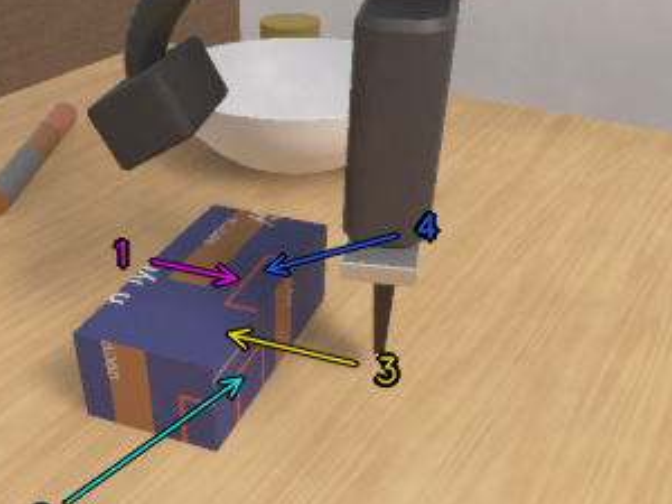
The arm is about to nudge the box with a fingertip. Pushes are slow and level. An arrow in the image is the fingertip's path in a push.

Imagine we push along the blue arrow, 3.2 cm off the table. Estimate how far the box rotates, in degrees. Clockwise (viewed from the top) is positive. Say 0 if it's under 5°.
-11
